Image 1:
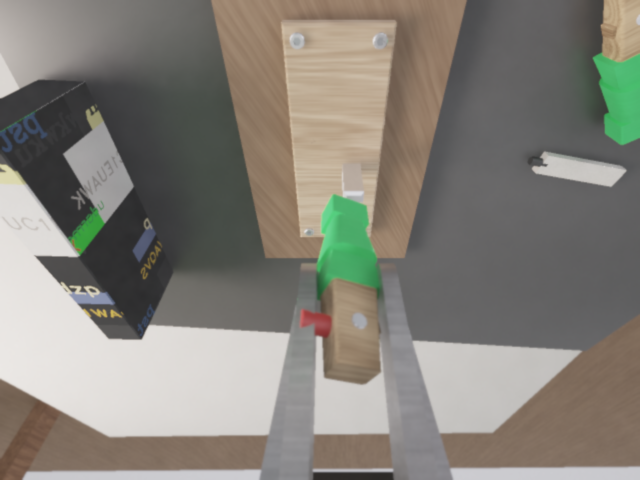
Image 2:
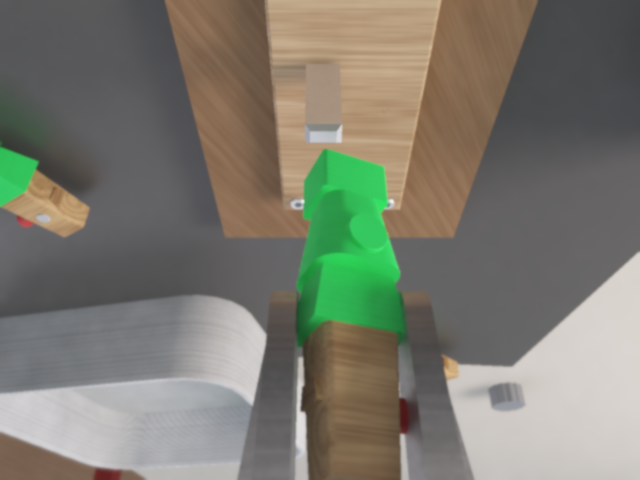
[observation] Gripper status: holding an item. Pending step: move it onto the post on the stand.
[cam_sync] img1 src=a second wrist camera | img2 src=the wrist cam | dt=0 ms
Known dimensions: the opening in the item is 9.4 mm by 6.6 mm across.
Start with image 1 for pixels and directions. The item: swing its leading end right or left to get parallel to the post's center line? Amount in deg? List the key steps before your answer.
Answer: Leading end at (343, 210)
50 mm back along its center line: (349, 320)
If it were straight, that would be at (349, 320)
The difference has a component of 0.0 px left
At about 3.47 px/mm, that's 0.0 / 3.47 = 0.0 mm
Its back end leans asin(0.0 / 50) = 0° that way
Final answer: 0 deg
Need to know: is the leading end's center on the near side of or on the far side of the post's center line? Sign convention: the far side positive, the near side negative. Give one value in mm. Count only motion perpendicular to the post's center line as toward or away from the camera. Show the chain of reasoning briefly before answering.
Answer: Image 1: leading end at (343, 210), post at (353, 198)
Image 2: leading end at (343, 174), post at (323, 136)
Let g be the gap along the axis, d the offset away from image 1's camera, and s the offset to the right in image 1
s ≈ -4.4 mm
In image 1 it looks 4.3 mm out along the axis: 0.61 g + 0.79 d + 0.02 s = 4.3
In image 2 it looks 8.4 mm out along the axis: 0.69 g - 0.72 d + 0.06 s = 8.4
Solving: g = 10.2 mm, d = -2.3 mm
Final answer: -2.3
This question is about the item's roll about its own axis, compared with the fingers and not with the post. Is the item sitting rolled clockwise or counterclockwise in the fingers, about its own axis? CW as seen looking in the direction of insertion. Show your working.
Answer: Across its leading end, its midline runs from (326, 204) to (360, 216)
Square in the fingers, that would run from (325, 210) to (362, 210)
So it's rolled about 23° clockwise
Final answer: clockwise
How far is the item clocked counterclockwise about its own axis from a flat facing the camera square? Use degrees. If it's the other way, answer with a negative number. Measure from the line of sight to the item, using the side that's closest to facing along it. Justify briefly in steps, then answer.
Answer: Across its leading end, its midline runs from (326, 204) to (360, 216)
Square to the camera, that would run from (325, 211) to (362, 209)
So it's rolled about 27° clockwise
Final answer: -27
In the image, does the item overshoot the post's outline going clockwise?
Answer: Yes.
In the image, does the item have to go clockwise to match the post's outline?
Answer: No.
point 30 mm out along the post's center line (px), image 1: (358, 249)
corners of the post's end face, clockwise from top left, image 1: (346, 195), (361, 195), (360, 201), (346, 201)
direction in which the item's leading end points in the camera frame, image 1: [0.00, -0.69, 0.73]
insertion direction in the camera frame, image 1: [0.00, -0.69, 0.73]
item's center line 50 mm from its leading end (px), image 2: (350, 388)
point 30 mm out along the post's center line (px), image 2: (323, 240)
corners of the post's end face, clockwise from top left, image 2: (309, 131), (336, 131), (336, 142), (310, 142)
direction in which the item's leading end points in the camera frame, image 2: [0.00, -0.82, 0.58]
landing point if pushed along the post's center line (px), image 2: (342, 142)
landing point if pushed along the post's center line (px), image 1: (343, 195)
